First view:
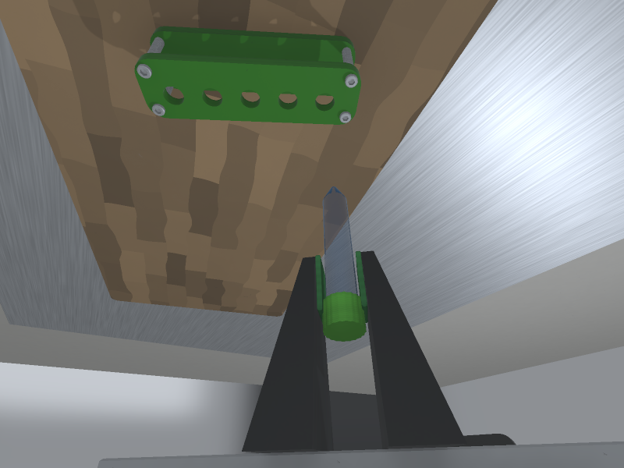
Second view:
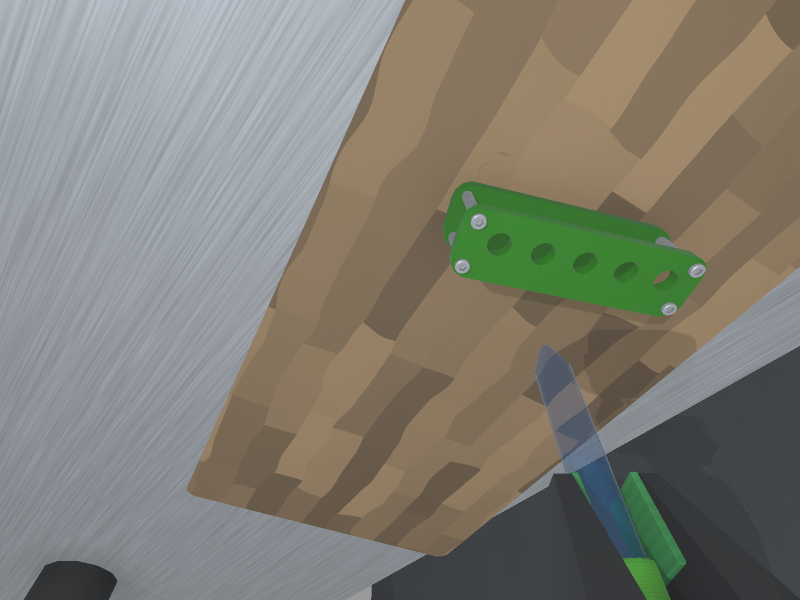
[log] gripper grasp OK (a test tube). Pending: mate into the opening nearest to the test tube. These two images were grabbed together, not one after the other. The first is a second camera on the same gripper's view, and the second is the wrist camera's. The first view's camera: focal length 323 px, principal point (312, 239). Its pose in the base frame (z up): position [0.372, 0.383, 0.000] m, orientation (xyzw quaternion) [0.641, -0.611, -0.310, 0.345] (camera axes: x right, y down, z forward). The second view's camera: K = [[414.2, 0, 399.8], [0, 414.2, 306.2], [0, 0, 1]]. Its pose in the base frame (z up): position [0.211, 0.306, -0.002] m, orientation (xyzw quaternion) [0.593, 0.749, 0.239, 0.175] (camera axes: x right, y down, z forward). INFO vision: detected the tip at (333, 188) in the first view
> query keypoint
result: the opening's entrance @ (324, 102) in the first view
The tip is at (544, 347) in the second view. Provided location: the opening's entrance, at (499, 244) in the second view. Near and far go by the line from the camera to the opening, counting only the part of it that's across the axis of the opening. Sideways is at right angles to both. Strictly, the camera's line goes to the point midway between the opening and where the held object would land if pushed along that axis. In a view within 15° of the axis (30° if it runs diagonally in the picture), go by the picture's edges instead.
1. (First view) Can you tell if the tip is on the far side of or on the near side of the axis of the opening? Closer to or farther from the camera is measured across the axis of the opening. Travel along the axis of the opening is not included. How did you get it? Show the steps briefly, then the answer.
The first view: tip at (333, 188), opening at (324, 102)
The second view: tip at (544, 347), opening at (499, 244)
Let g be the gap along the axis, d the offset away from the first view's camera, and s the offset to the right in the first view
s ≈ 0.8 mm
In the first view it looks 33.1 mm out along the axis: 0.54 g + 0.84 d = 33.1
In the second view it looks 32.1 mm out along the axis: 0.49 g - 0.72 d - 0.49 s = 32.1
Solving: g = 63.9 mm, d = -1.7 mm
So: near side
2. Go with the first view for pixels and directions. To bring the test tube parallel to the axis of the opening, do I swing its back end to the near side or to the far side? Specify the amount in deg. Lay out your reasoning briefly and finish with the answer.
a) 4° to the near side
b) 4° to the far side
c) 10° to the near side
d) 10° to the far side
If it were straight, the test tube would be seen about 47° from end-on
It's seen about 37° from end-on
Its back end leans 47 - 37 = 10° to the near side, so its tip points to the far side
So: d
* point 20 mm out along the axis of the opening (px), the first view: (326, 125)
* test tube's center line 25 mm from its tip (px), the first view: (336, 231)
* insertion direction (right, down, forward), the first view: [-0.02, -0.82, 0.57]
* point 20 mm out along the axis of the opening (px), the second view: (511, 268)
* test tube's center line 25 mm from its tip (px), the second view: (572, 425)
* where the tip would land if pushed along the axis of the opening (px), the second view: (496, 247)
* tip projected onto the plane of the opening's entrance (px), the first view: (326, 99)
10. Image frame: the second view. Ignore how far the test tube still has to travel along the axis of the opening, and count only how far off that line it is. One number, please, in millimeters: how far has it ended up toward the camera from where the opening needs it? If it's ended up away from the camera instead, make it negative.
-0.8 mm
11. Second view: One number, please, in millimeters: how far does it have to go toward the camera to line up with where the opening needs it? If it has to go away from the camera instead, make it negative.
+0.8 mm
